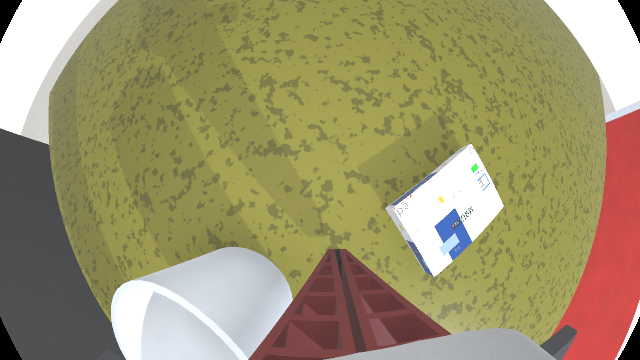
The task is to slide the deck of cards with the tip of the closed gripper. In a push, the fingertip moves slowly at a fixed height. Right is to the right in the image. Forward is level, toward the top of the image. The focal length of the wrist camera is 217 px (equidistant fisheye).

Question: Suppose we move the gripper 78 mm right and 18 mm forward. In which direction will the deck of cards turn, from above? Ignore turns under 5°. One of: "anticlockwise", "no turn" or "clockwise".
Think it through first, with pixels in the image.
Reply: The push goes from (336, 258) to (443, 226).
In the image, it goes mostly right.
The center of mass is at (451, 207).
The push's line passes below the center of mass.
Pushing right, below the center of mass, turns it counterclockwise.
Answer: anticlockwise

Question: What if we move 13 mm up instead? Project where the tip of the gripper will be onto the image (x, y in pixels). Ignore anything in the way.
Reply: (338, 263)
